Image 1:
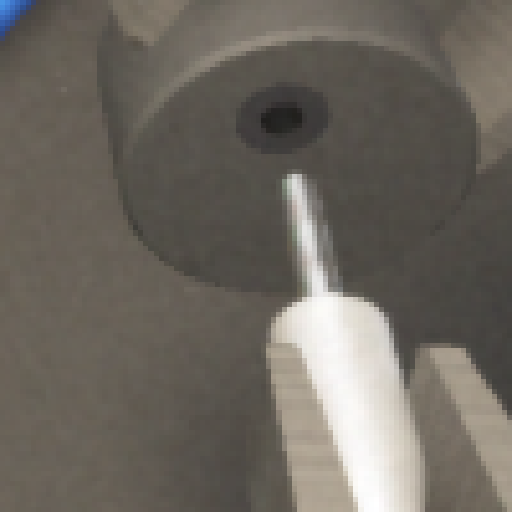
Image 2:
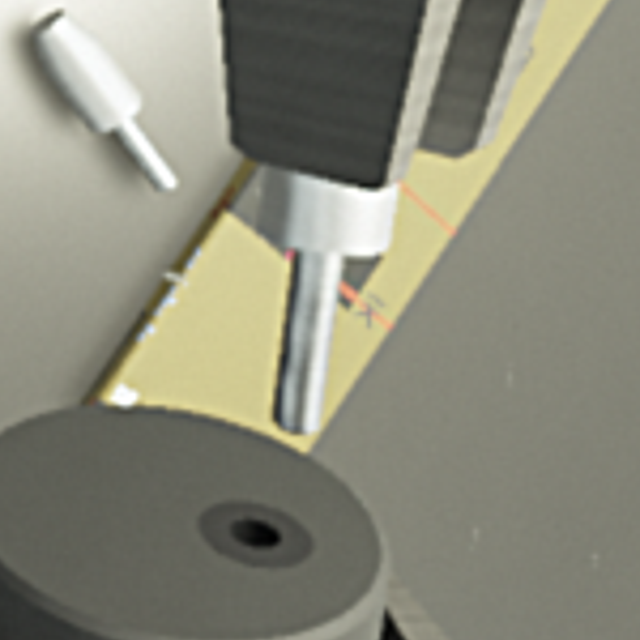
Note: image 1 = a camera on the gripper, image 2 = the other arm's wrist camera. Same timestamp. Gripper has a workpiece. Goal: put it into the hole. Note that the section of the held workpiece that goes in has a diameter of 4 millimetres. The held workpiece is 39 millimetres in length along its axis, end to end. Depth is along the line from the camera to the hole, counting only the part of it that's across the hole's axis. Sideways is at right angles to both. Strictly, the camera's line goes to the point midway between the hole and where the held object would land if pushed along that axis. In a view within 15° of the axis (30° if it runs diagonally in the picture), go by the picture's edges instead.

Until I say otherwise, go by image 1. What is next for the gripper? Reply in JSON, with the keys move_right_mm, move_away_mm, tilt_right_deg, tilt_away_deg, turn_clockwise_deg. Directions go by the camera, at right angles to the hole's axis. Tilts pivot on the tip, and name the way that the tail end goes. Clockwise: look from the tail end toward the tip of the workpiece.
{"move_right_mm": 0.9, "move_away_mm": 1.9, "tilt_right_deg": 5, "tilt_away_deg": 0, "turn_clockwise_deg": 0}
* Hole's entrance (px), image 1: (282, 119)
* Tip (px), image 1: (296, 185)
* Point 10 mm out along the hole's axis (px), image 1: (305, 186)
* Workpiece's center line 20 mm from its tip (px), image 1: (333, 353)
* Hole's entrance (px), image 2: (254, 533)
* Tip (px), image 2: (293, 427)
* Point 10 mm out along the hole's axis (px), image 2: (266, 439)
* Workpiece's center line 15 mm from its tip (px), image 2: (315, 267)
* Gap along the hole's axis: 11.4 mm
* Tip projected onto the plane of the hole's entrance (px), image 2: (279, 535)
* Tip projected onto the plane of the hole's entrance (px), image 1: (269, 108)
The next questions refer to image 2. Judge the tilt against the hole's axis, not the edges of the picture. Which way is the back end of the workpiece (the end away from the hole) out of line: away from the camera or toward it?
Away from the camera
